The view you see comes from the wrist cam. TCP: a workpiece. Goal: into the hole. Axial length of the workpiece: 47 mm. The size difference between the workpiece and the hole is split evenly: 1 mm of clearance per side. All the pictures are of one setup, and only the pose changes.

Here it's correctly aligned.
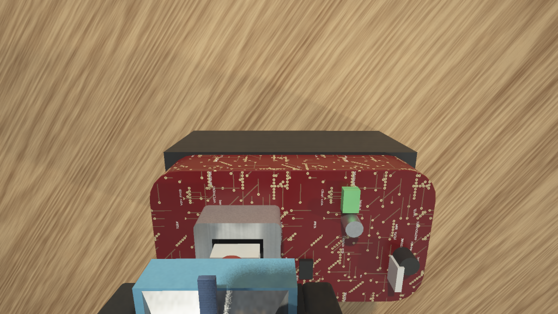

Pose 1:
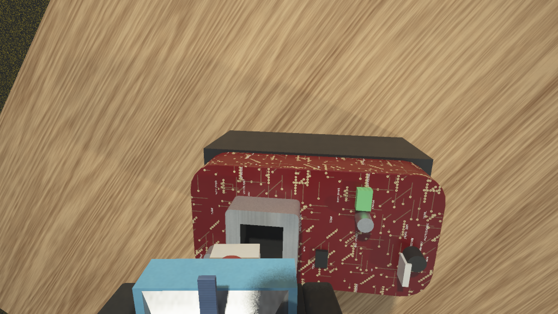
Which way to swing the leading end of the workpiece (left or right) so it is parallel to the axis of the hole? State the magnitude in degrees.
7 degrees right

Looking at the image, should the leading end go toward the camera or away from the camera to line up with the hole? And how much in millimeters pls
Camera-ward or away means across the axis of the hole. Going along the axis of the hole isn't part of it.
2.1 mm away

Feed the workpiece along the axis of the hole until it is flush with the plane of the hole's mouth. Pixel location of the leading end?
x=248, y=235

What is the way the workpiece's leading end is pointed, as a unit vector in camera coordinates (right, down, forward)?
[-0.01, -0.27, 0.96]

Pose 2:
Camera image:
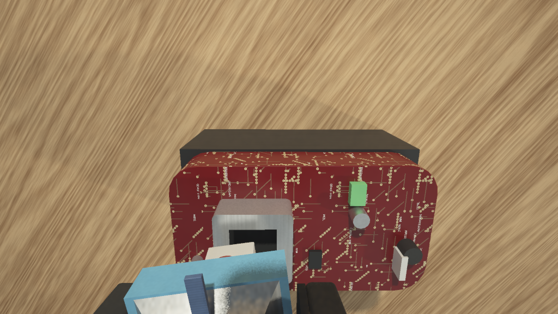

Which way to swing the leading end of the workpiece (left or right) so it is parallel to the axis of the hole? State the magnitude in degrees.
2 degrees right

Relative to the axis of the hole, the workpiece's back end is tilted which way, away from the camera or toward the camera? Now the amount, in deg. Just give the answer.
1 degree toward

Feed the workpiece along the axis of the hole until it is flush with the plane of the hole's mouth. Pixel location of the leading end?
x=237, y=250

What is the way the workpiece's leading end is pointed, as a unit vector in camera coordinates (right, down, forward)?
[-0.05, -0.25, 0.97]

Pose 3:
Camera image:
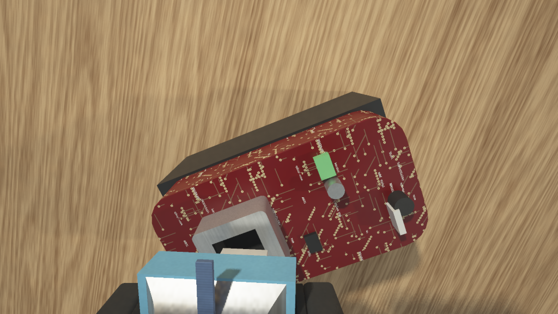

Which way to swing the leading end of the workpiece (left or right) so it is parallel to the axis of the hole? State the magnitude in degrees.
6 degrees left

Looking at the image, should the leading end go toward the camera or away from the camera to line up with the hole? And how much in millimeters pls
1.2 mm away

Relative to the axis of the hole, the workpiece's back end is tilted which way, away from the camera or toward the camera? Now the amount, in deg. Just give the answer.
5 degrees toward

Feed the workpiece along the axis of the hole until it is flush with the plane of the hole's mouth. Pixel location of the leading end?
x=248, y=253

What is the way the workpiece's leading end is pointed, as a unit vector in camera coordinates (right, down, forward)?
[0.08, -0.17, 0.98]

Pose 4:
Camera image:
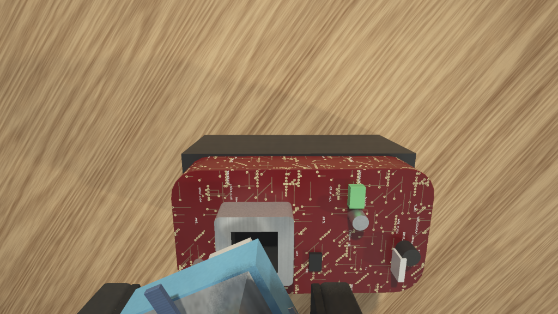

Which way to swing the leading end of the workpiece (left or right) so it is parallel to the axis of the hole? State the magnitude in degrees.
0 degrees

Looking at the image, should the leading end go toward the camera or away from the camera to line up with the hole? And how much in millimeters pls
1.4 mm away

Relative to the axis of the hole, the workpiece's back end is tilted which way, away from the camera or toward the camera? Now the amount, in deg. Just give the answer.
2 degrees away

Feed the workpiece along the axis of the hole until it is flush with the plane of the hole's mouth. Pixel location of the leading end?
x=242, y=247

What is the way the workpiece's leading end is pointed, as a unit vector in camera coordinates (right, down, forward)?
[-0.01, -0.27, 0.96]

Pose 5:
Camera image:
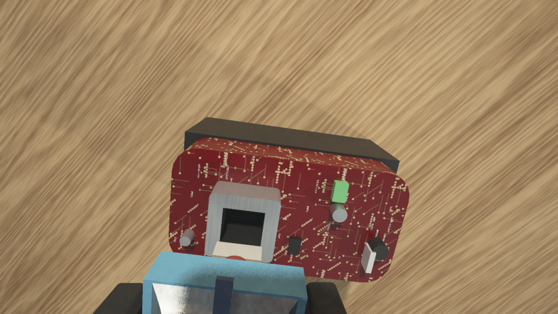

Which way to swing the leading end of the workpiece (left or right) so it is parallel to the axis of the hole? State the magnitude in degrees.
0 degrees

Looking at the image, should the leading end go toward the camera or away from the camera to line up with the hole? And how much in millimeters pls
0.2 mm away

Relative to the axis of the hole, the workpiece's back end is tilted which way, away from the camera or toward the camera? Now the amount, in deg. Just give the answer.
0 degrees

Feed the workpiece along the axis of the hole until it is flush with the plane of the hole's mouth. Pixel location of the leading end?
x=243, y=229

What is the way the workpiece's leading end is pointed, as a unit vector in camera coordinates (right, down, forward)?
[-0.01, -0.27, 0.96]

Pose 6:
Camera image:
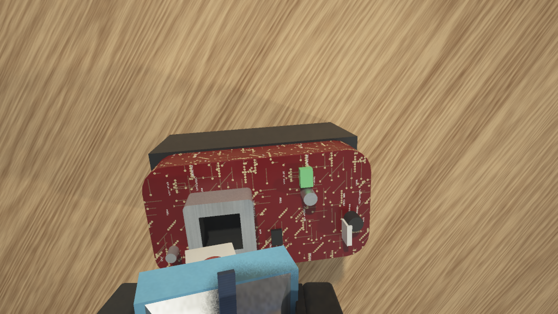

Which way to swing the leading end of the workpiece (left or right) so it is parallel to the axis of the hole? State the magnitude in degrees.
11 degrees right

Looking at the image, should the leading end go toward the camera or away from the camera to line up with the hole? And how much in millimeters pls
3.5 mm away

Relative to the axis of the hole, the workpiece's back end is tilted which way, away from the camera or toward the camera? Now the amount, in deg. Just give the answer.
2 degrees toward

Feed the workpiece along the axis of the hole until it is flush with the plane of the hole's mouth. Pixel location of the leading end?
x=215, y=225

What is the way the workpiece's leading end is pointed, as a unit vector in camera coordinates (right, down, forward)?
[-0.32, -0.24, 0.91]

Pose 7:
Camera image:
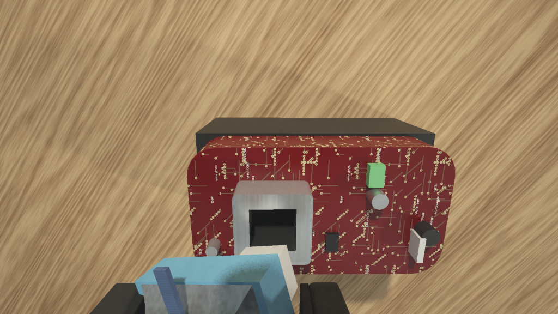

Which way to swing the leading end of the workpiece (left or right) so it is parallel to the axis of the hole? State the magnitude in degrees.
21 degrees left

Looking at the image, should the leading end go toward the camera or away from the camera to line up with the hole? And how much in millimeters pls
6.3 mm toward

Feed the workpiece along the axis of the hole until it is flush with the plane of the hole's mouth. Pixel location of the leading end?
x=272, y=246

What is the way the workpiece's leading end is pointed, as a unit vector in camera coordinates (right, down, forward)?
[0.35, -0.25, 0.90]
